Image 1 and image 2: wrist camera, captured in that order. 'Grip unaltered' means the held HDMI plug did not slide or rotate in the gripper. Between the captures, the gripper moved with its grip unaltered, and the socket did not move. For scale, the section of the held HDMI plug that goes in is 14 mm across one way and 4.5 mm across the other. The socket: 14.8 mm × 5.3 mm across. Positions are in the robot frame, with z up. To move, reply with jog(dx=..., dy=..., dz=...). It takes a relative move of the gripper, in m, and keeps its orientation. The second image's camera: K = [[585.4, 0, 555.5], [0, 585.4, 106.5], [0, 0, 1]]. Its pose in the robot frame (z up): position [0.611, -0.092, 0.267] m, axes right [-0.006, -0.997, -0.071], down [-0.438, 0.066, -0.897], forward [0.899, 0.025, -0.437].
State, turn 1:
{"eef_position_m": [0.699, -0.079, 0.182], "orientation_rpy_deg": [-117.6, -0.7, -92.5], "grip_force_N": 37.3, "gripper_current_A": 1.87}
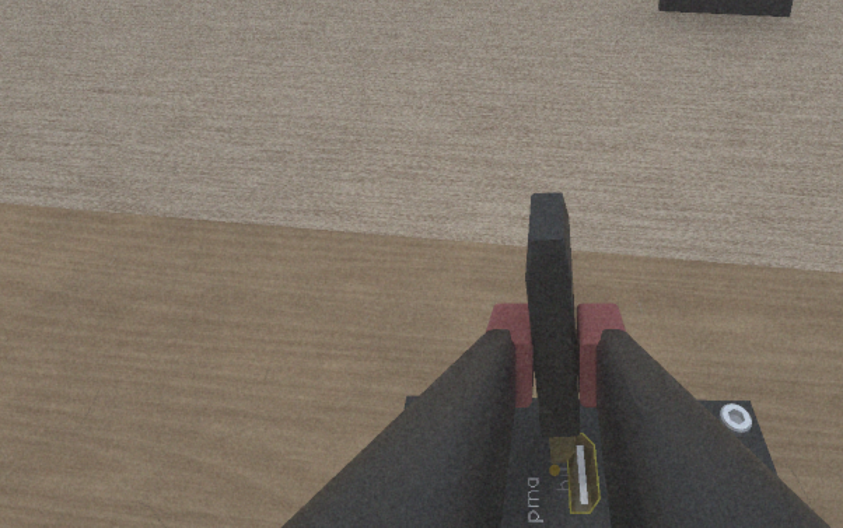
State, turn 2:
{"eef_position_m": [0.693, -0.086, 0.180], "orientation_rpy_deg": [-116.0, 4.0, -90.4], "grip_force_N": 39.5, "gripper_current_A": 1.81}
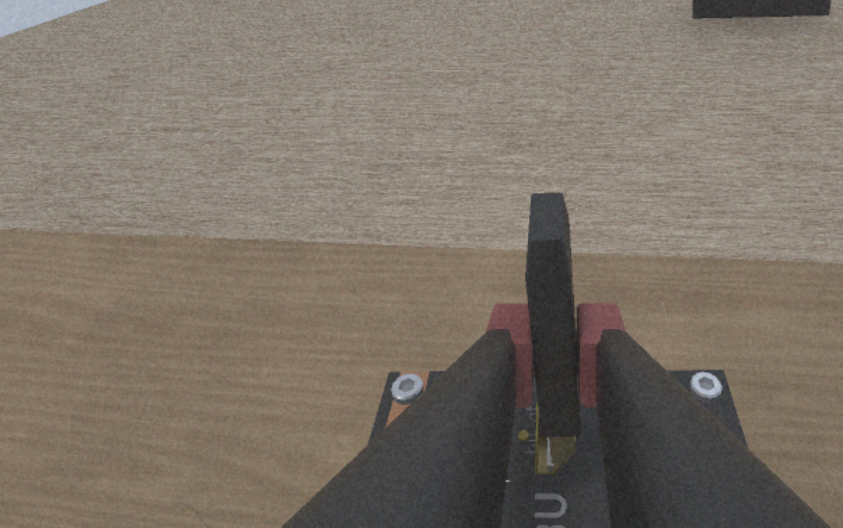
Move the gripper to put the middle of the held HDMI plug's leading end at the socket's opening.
jog(dx=0.001, dy=0.003, dz=-0.003)
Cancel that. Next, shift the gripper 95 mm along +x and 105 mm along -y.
jog(dx=0.095, dy=-0.105, dz=0.000)
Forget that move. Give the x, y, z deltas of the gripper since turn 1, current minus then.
[-0.006, -0.007, -0.002]
